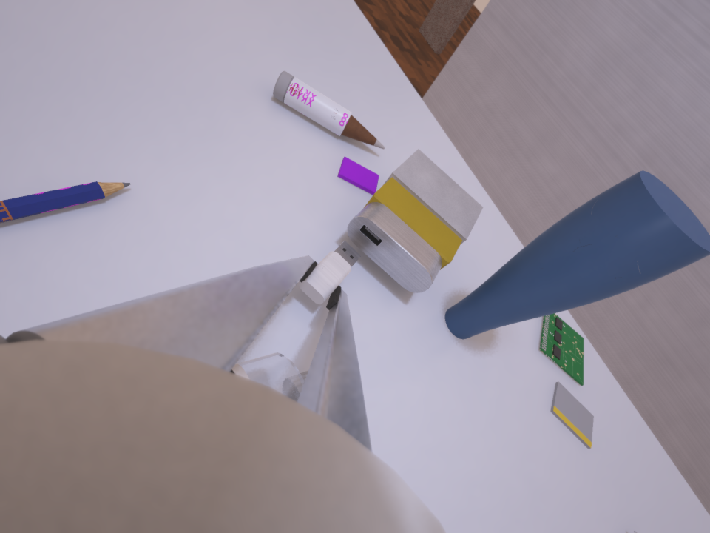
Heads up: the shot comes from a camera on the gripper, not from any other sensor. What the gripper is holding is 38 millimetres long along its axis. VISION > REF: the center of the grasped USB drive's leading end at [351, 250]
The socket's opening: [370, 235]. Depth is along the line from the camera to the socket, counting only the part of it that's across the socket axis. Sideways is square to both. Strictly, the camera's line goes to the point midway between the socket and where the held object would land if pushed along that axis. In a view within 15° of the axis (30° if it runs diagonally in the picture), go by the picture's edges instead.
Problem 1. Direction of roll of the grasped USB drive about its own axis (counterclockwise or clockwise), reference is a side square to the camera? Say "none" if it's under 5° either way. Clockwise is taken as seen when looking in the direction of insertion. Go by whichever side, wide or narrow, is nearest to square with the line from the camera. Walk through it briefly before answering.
Across its tip, its midline runs from [343, 242] to [359, 257]
Square to the camera, that would run from [342, 242] to [359, 257]
So it's rolled about 1° clockwise
Answer: none
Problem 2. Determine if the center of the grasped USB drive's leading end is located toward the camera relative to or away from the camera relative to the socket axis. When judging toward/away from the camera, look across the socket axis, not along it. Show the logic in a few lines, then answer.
Tip at [351, 250], socket at [370, 235]
Gap along the axis ≈ 6.5 mm
Pushed straight in, it lands at [357, 243]
Its miss has a component of 15.4 px away from the camera
Scale that way ≈ 1.34 px/mm
Offset = 15.4 / 1.34 = 11.5 mm
Answer: Away
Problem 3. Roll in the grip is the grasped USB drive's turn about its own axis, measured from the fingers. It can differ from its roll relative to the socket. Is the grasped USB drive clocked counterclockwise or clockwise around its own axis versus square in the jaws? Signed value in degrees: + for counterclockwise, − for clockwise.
5
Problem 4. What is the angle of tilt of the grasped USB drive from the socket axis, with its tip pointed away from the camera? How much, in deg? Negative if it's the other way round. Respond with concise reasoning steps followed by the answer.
If it were straight, the grasped USB drive would be seen about 47° from end-on
It's seen about 44° from end-on
Its back end leans 47 - 44 = 3° toward the camera, so its tip points away from the camera
Answer: 3
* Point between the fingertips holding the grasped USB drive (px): [324, 277]
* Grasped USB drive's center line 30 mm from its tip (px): [320, 282]
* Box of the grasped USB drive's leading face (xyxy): [341, 240, 361, 259]
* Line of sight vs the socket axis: 43°
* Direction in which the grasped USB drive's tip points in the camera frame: [0.47, -0.55, 0.70]
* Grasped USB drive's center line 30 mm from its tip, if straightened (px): [319, 283]
